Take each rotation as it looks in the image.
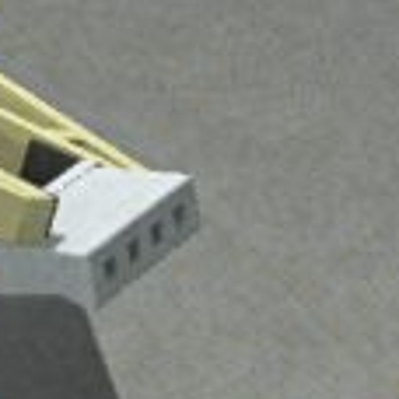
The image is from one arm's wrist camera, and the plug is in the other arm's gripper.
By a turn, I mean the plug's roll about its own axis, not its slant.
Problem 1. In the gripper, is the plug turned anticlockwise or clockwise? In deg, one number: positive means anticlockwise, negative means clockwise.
26
